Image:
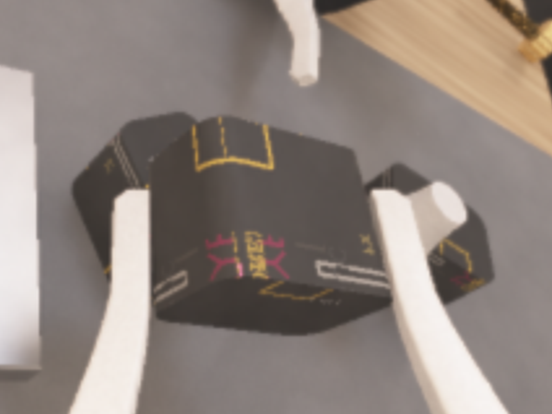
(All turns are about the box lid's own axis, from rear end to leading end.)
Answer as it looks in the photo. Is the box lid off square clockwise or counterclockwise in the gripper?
Clockwise
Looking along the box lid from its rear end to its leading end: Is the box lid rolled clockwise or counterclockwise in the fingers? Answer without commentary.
Clockwise
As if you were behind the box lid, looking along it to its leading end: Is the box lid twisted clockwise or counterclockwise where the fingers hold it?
Clockwise
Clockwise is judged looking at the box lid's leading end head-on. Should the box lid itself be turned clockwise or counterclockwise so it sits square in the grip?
Clockwise
